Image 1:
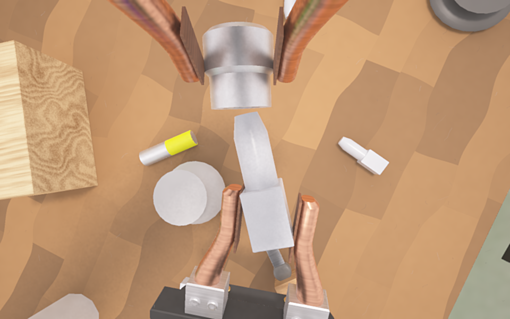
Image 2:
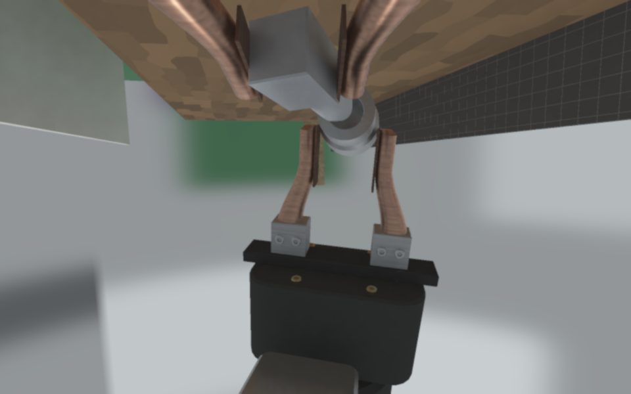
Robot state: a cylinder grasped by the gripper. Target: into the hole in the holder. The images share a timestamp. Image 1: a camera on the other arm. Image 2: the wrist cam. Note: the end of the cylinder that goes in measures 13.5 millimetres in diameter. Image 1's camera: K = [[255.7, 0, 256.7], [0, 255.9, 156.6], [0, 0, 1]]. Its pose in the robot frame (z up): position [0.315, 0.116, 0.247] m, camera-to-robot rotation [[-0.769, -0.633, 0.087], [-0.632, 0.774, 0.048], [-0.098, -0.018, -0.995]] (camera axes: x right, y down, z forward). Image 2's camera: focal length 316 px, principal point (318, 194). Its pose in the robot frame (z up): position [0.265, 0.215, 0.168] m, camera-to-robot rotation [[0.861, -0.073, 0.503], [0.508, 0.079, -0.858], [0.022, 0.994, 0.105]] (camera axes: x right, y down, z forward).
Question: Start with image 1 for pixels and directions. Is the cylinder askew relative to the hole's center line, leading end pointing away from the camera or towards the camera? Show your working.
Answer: If it were straight, the cylinder would be seen about 89° from end-on
It's seen about 86° from end-on
Its tail end leans 89 - 86 = 3° towards the camera, so its leading end points away from the camera
Answer: Away
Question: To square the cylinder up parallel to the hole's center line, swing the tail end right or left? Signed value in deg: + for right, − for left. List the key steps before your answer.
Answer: Leading end at (246, 114)
50 mm back along its center line: (273, 234)
If it were straight, that would be at (251, 234)
The difference has a component of 21.1 px right
At about 2.4 px/mm, that's 21.1 / 2.4 = 8.8 mm
Its tail end leans asin(8.8 / 50) = 10° that way, so its leading end points left
Answer: -10
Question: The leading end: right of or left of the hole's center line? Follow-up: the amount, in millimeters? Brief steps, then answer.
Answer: Leading end at (246, 114), hole at (241, 107)
Gap along the axis ≈ 2.5 mm
Pushed straight in, it lands at (245, 107)
Its miss has a component of 4.2 px right
Scale that way ≈ 2.57 px/mm
Offset = 4.2 / 2.57 = 1.6 mm
Answer: 1.6 mm right
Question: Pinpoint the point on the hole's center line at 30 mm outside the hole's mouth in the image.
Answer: (245, 182)
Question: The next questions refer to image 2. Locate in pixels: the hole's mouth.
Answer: (345, 111)
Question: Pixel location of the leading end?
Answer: (340, 109)
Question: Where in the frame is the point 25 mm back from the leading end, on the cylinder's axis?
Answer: (318, 86)
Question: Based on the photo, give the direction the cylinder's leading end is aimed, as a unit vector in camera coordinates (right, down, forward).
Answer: [0.36, 0.03, 0.93]
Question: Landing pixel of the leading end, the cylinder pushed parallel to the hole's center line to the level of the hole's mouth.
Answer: (341, 111)
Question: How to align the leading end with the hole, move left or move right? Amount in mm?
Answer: 1.5 mm right
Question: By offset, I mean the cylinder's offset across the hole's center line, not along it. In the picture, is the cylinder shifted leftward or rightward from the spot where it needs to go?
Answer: It's shifted leftward.
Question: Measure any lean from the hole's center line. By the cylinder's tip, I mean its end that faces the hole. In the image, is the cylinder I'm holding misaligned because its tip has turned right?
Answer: Yes
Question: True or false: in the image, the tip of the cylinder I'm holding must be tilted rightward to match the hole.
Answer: False
